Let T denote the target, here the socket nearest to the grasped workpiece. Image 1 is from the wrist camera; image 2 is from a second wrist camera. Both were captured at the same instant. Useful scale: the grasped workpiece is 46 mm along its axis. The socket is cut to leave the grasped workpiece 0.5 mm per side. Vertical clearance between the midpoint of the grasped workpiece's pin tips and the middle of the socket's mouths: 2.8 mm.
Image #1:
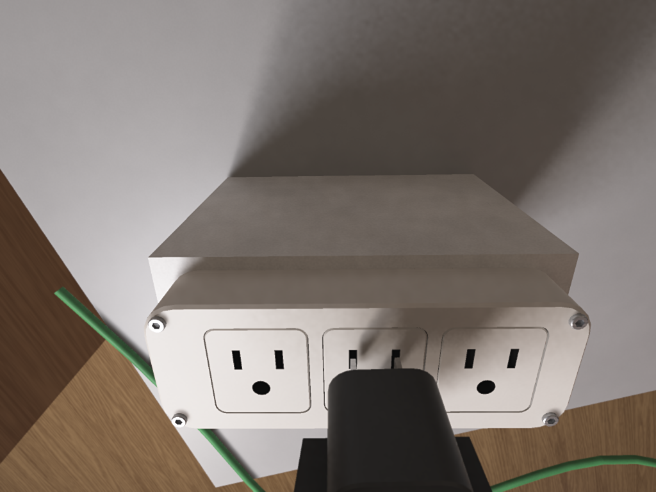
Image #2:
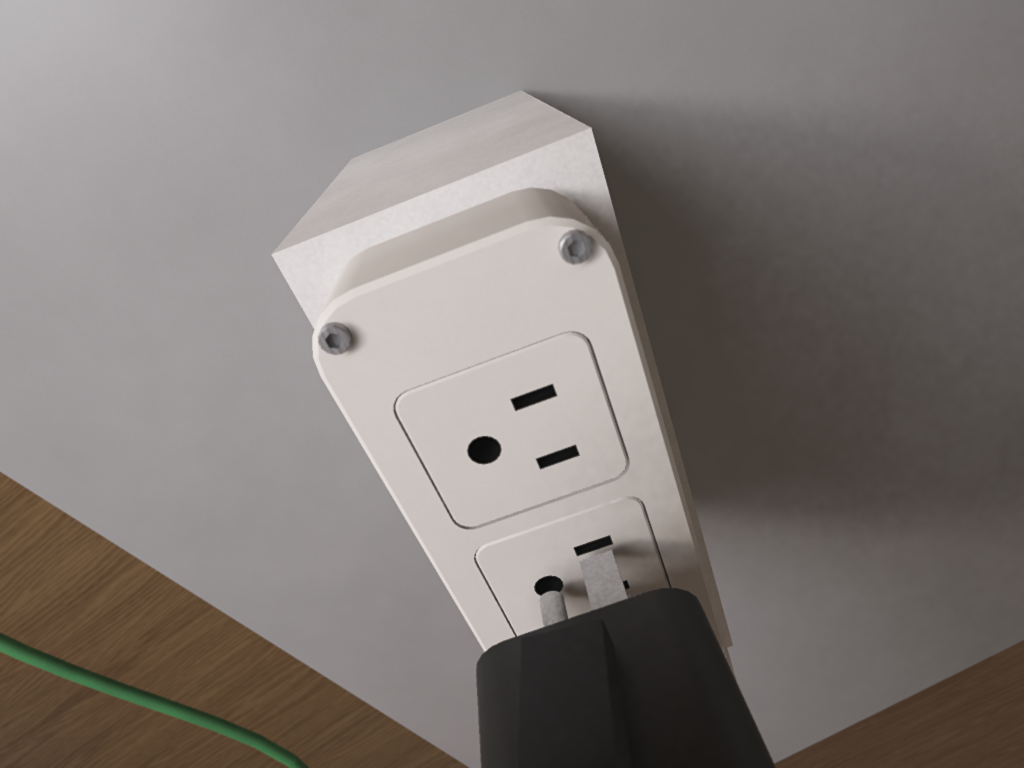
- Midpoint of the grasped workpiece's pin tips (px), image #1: [374, 379]
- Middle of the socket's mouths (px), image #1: [373, 372]
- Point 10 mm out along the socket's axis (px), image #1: [376, 397]
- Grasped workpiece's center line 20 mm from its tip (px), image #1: [382, 436]
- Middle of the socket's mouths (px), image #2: [577, 576]
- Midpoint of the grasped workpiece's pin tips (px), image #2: [580, 587]
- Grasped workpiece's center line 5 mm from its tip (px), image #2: [585, 608]
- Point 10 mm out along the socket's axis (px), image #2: [587, 618]
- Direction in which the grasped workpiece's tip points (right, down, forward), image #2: [-0.10, -0.49, 0.87]
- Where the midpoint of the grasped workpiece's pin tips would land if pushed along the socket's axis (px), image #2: [577, 576]
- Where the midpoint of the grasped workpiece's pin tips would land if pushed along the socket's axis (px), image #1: [373, 372]
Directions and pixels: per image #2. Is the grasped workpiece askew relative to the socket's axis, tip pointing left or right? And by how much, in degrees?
0 deg
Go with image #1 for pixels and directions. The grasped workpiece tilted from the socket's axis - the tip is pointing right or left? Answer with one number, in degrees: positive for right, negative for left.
-1
